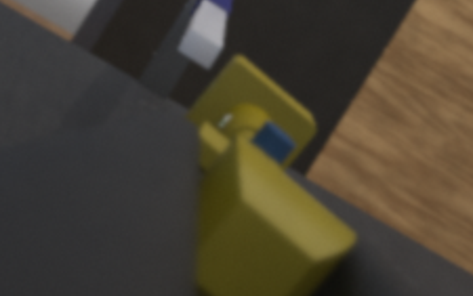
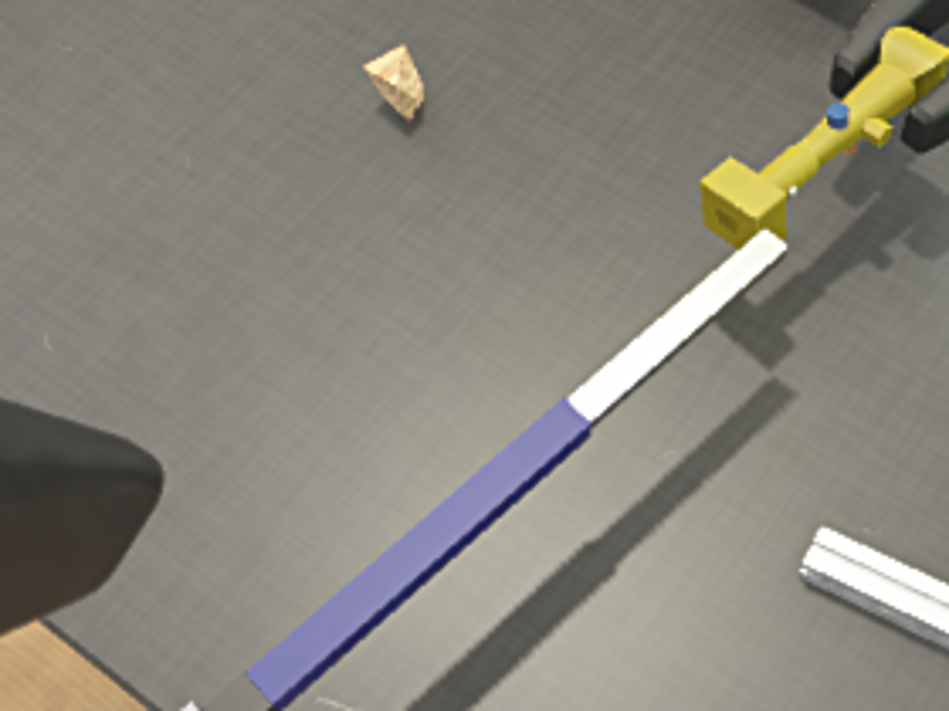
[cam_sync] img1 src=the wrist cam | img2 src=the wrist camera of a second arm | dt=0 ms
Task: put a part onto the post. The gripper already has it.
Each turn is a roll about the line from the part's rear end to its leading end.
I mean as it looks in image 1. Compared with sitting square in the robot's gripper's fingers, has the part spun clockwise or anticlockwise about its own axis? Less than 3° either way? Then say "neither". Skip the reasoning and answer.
clockwise
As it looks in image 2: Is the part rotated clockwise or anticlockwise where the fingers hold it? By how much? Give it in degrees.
8° anticlockwise
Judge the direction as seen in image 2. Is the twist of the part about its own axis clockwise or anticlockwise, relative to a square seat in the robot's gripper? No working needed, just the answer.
anticlockwise
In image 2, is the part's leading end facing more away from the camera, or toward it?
toward
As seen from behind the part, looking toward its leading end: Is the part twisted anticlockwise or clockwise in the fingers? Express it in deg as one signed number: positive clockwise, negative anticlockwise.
8
